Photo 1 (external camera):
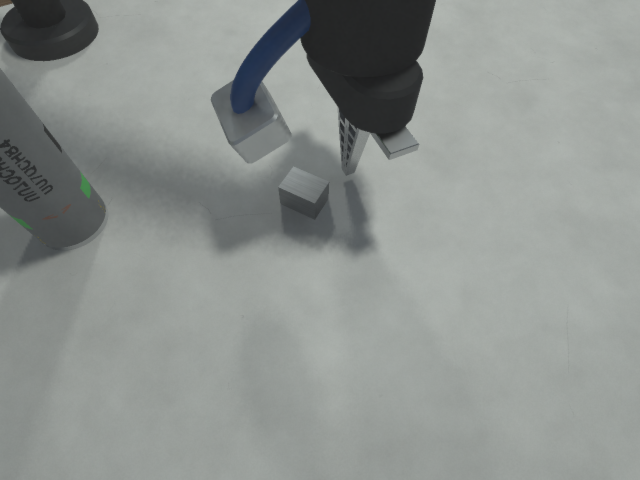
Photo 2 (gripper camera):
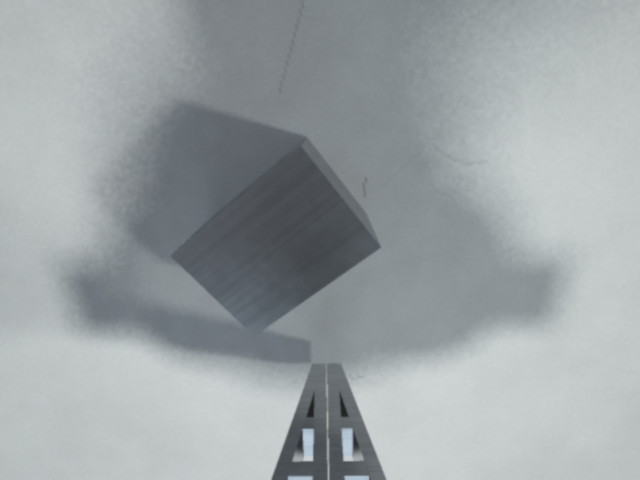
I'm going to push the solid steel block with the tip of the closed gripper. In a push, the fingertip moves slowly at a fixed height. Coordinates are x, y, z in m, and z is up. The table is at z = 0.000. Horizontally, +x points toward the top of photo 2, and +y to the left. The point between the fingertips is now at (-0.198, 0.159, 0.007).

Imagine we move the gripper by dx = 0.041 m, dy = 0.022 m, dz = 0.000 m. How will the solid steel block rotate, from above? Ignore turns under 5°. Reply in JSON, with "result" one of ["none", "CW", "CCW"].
{"result": "CW"}

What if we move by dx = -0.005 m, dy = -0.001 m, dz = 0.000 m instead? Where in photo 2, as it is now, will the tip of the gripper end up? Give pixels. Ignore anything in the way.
(330, 389)

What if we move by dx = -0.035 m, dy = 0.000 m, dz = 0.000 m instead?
(325, 461)
